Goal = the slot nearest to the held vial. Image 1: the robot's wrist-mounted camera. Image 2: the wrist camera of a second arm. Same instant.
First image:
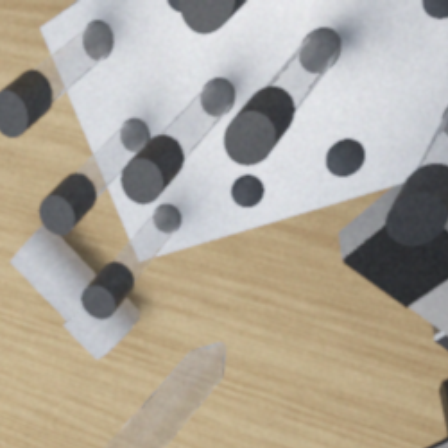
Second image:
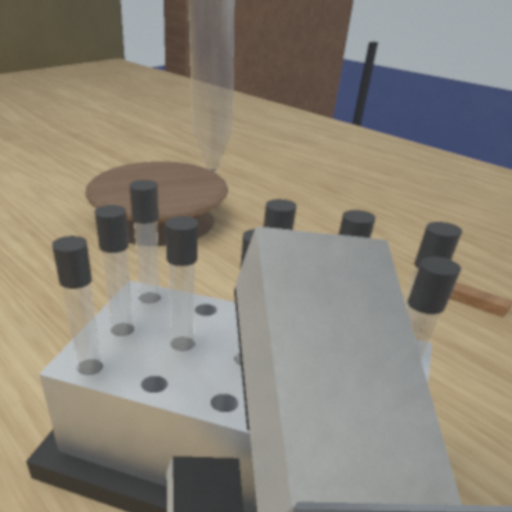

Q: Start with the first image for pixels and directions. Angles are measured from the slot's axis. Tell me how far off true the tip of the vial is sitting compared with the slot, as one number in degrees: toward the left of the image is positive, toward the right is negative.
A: -5.5°

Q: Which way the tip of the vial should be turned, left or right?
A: It should be turned to the left.

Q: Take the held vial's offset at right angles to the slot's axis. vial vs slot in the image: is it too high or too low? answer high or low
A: low

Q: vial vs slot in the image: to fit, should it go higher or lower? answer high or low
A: high

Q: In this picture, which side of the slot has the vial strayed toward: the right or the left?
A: It has strayed toward the left.
